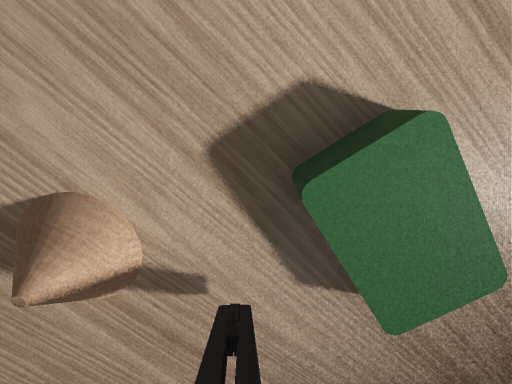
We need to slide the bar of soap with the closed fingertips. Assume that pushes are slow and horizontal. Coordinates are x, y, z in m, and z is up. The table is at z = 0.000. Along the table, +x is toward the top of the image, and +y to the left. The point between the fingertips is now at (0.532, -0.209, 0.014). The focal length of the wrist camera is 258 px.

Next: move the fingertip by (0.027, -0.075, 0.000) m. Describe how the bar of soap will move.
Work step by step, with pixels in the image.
The push goes from (235, 312) to (399, 263).
In the image, it goes mostly right.
The center of mass is at (394, 225).
The push's line passes below the center of mass.
Pushing right, below the center of mass, turns it counterclockwise.
Answer: It slides, and turns counterclockwise by about 30° (seen from above).
